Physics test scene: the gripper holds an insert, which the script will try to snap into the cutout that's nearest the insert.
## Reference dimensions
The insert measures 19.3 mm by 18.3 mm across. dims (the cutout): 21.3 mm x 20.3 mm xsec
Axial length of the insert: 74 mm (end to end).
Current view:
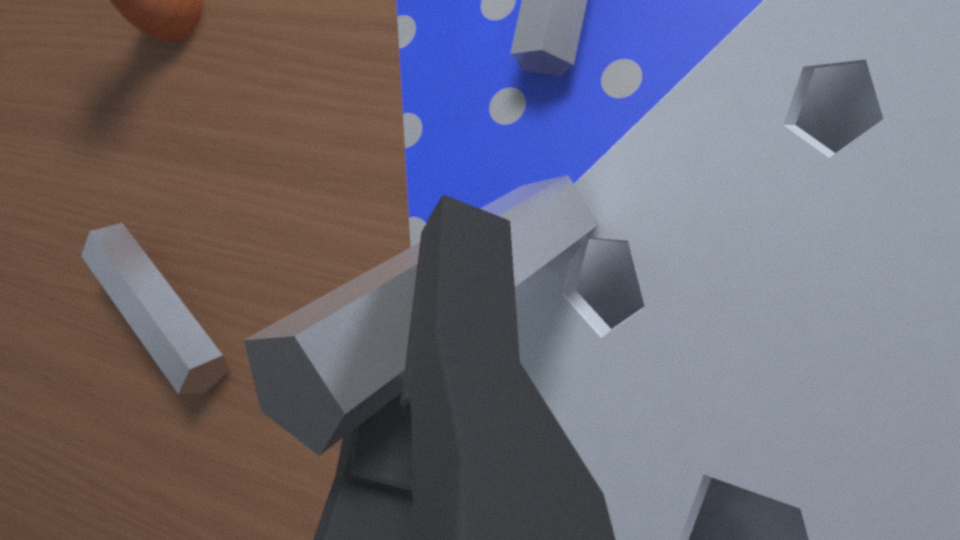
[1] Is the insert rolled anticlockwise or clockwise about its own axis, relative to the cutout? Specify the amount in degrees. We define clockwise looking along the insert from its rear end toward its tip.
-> Anticlockwise, 9°
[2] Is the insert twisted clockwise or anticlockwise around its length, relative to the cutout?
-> Anticlockwise
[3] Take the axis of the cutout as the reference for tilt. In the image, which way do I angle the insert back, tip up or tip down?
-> Tip down
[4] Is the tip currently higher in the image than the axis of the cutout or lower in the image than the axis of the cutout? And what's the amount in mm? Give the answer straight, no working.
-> Higher, 15.4 mm
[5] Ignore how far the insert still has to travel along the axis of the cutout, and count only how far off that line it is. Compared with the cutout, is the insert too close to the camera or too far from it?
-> Too far
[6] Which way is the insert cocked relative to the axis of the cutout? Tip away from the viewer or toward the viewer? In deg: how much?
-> Away, 10°
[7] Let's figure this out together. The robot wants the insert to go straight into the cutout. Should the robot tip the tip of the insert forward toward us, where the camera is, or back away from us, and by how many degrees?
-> Forward toward us, 10 degrees.
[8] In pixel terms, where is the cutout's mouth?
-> (601, 283)
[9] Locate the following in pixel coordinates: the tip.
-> (555, 217)
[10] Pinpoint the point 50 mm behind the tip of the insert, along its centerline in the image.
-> (405, 316)
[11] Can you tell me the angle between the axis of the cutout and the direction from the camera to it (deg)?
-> 41°
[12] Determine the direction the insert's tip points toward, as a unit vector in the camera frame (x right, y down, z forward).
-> [0.56, -0.38, 0.73]
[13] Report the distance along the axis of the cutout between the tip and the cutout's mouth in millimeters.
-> 2.9 mm
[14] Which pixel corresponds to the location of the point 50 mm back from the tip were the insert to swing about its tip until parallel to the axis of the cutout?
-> (350, 239)
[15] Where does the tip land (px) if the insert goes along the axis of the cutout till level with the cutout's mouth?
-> (564, 216)
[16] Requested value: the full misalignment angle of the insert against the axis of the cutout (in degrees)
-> 19°
